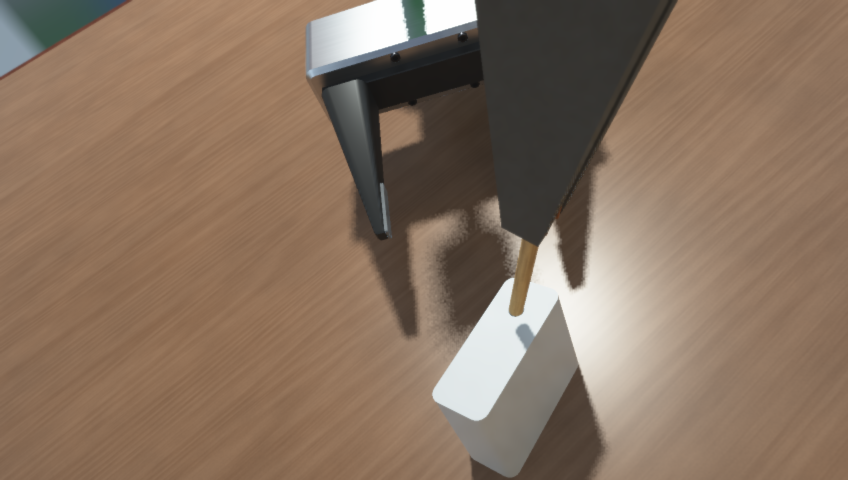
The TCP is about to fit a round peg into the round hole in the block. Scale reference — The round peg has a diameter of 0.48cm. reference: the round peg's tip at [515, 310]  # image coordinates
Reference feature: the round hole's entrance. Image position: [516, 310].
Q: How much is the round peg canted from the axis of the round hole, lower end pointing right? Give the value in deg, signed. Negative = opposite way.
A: -13
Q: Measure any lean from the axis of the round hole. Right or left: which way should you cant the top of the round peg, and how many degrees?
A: Left, 13 degrees
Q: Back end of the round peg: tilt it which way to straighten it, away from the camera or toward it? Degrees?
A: Away from the camera, 17°
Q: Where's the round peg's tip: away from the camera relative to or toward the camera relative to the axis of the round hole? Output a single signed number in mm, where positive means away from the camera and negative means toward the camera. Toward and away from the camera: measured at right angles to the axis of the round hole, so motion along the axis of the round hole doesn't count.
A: -3.7
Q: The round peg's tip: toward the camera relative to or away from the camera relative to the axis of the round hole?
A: toward
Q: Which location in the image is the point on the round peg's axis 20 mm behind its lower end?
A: [521, 282]
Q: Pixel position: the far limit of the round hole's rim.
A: [514, 304]
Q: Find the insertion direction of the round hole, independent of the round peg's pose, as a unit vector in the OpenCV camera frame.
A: [0.33, 0.66, 0.68]
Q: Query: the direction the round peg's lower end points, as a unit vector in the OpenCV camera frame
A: [0.04, 0.51, 0.86]
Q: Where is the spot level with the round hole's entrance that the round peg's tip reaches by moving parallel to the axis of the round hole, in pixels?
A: [518, 318]
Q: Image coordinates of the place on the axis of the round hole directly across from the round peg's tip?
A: [513, 301]
